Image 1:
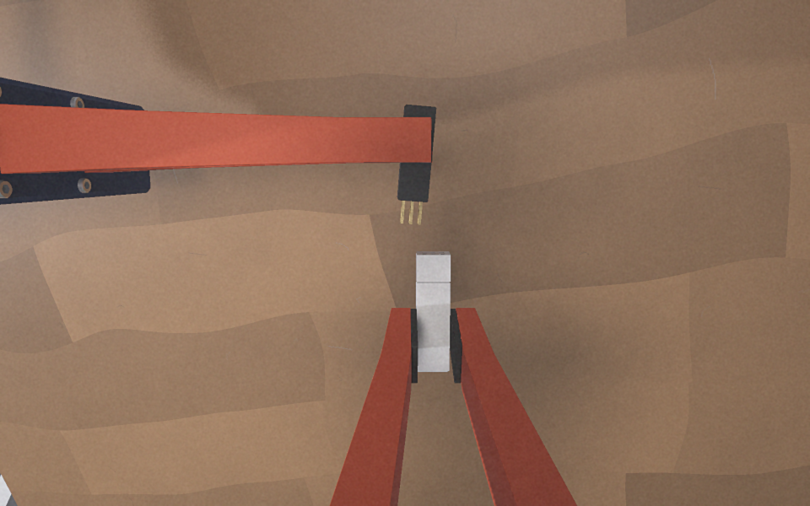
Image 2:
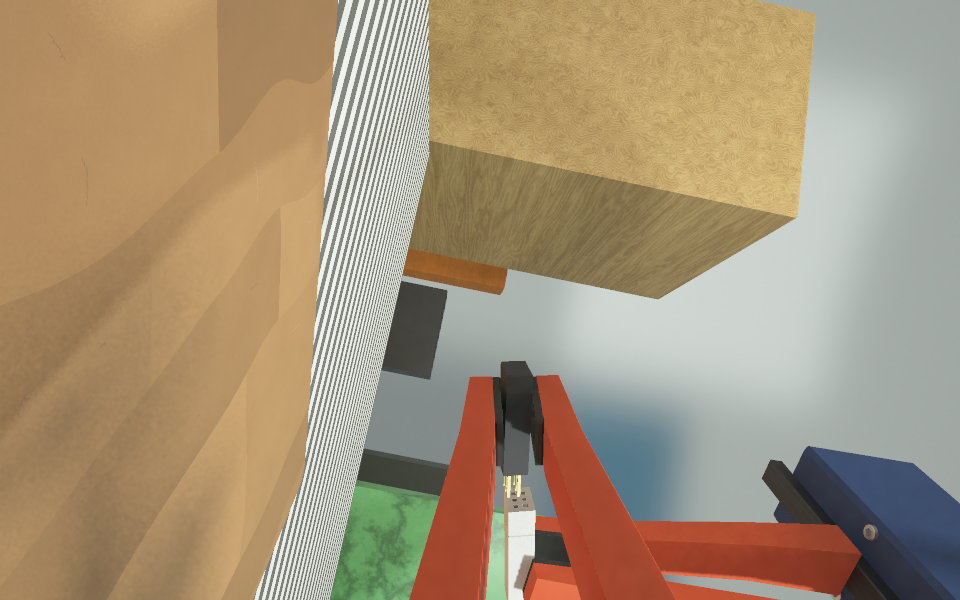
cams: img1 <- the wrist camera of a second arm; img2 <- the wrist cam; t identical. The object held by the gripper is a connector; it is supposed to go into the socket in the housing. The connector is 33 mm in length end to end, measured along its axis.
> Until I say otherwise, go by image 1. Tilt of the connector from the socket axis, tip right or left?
Left

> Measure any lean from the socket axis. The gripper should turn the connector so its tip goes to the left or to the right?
So the tip goes to the right.

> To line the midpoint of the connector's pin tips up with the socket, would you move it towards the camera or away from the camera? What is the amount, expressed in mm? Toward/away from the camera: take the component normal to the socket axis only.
Towards, 2.8 mm

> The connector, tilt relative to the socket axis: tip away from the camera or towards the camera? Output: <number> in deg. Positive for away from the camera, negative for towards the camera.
3

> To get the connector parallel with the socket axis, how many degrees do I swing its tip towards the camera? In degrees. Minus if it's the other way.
3

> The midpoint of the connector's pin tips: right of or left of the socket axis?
Left

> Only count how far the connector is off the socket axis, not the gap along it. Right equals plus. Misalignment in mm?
-6.6 mm

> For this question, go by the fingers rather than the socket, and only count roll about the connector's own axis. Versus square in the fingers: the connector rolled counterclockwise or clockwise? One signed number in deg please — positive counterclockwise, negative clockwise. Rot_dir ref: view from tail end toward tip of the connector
8

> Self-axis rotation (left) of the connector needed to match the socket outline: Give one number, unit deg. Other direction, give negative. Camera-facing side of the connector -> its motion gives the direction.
3
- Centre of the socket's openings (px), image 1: [433, 253]
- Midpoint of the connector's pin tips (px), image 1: [410, 223]
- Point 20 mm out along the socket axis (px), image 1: [433, 183]
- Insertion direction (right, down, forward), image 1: [0.00, 0.99, 0.15]
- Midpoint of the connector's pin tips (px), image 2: [511, 490]
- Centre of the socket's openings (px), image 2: [519, 499]
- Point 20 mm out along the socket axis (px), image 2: [519, 435]
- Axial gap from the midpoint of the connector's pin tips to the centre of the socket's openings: 8.3 mm
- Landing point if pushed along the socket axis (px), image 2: [511, 517]
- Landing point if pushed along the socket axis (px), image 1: [410, 251]
